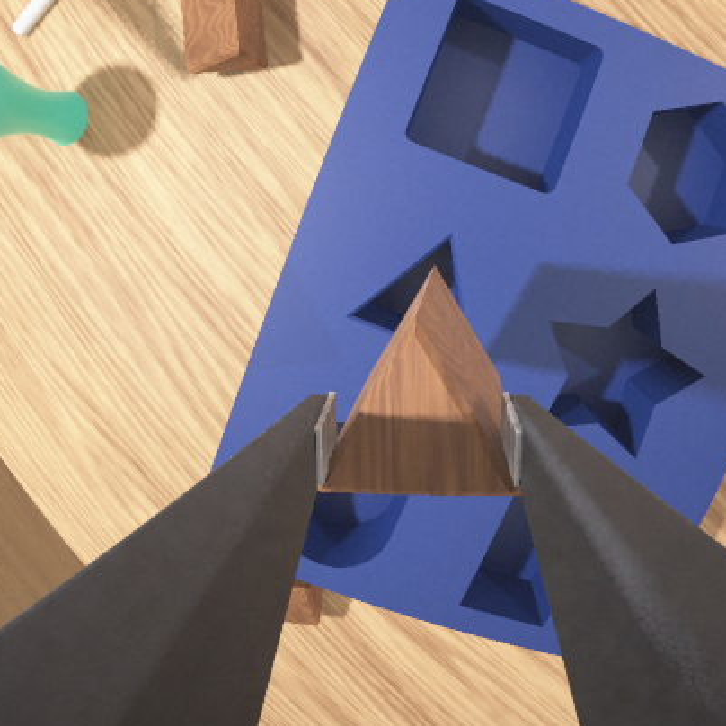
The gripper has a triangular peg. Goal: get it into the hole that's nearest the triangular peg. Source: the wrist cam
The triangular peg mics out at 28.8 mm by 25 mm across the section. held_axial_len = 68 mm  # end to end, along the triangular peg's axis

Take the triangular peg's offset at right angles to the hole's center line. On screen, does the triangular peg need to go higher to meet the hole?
Yes

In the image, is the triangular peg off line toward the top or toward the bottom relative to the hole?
Toward the bottom

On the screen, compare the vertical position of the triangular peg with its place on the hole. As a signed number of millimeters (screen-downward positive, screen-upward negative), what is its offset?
+1 mm

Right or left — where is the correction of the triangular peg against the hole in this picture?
Left

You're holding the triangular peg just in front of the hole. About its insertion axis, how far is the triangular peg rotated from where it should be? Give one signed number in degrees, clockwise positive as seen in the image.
-21°

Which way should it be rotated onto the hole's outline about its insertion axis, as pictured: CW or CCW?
CW

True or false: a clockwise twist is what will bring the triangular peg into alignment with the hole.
True

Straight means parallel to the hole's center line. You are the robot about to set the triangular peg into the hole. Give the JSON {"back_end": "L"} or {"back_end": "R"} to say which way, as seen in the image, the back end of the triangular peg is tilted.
{"back_end": "L"}
